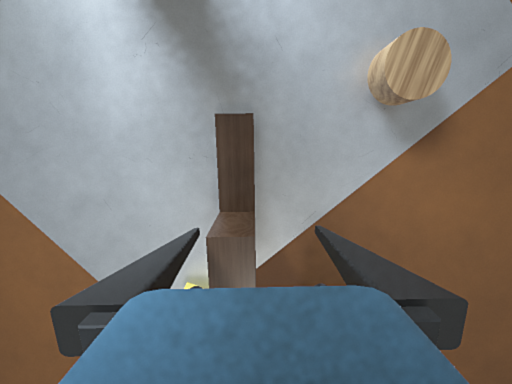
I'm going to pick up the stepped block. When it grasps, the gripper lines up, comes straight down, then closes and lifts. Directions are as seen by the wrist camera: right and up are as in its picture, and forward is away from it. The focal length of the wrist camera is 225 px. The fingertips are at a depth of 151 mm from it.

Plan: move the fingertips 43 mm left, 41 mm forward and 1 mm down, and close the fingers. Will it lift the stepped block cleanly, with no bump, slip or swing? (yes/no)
no

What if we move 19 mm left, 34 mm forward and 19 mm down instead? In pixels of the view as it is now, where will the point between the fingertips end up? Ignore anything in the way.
[233, 246]

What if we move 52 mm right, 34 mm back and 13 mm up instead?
[358, 216]
